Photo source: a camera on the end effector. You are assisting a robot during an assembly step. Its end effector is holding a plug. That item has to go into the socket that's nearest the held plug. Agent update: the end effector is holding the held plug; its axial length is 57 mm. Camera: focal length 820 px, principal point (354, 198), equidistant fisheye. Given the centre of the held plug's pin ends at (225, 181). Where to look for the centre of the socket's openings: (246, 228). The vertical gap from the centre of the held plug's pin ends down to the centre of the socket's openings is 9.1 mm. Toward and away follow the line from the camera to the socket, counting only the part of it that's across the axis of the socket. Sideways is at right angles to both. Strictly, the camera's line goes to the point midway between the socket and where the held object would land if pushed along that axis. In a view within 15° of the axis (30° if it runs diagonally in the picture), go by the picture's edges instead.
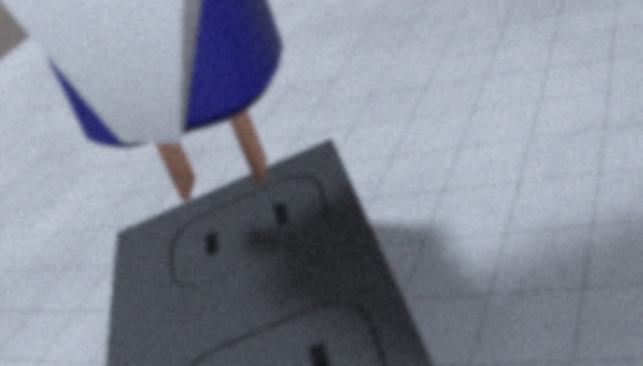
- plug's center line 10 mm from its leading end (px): (202, 130)
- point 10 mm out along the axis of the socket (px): (221, 179)
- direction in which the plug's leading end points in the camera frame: [0.28, 0.79, 0.54]
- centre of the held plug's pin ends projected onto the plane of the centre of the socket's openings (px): (247, 225)

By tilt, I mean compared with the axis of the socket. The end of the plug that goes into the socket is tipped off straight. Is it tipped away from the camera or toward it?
away

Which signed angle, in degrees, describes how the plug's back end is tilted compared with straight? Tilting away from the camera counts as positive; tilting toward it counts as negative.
-3.4°

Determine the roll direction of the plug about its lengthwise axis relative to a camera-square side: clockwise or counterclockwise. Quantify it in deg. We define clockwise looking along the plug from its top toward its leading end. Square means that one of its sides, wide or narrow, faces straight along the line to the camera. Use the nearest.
clockwise, 20.2°

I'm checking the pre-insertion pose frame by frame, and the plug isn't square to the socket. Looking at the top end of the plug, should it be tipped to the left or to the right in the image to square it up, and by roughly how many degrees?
To the left, about 2.9°

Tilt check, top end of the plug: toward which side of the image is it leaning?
Right

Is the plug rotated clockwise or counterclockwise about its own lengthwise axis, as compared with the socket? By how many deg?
clockwise, 13.3°

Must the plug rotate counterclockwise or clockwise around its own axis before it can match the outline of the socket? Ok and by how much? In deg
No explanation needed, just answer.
counterclockwise, 13.3°
